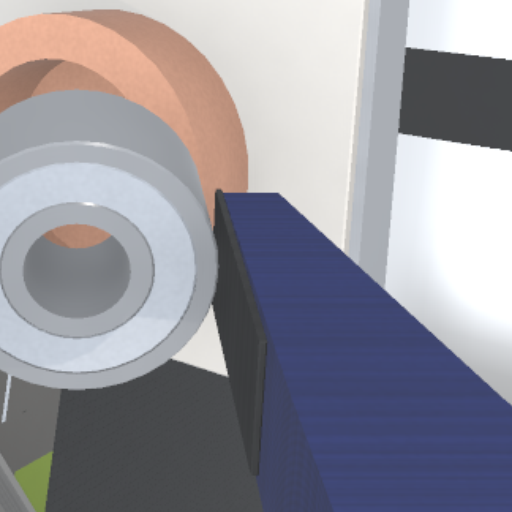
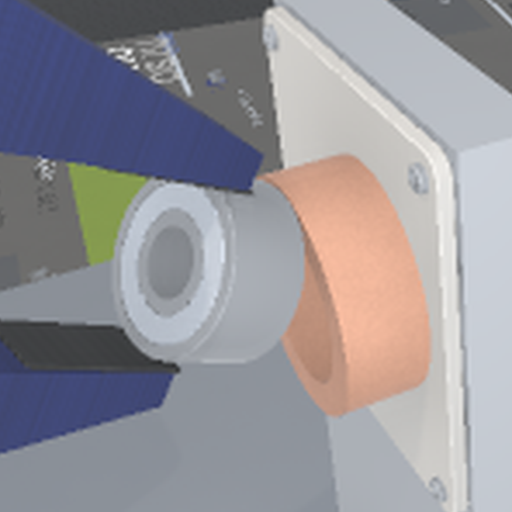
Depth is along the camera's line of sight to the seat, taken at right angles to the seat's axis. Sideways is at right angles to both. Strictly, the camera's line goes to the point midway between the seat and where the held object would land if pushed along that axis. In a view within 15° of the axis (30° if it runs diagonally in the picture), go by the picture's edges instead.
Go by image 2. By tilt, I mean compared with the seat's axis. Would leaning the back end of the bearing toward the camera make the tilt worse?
Yes

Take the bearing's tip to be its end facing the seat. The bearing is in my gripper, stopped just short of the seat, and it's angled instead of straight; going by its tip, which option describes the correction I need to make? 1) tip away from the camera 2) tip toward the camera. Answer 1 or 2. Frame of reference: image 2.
2

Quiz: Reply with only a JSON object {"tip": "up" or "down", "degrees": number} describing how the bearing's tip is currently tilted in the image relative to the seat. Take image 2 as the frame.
{"tip": "down", "degrees": 17.6}

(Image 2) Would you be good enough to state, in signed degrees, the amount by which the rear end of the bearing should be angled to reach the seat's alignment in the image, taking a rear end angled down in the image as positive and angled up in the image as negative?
+17.6°

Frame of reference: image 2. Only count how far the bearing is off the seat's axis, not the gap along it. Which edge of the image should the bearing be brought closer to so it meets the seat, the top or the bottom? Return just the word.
bottom

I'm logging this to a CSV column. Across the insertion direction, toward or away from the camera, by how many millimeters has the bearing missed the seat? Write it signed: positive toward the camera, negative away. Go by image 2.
6.1

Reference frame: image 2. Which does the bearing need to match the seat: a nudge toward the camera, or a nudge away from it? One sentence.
It needs a nudge away from the camera.

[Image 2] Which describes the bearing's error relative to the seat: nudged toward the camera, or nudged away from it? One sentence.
It's nudged toward the camera.
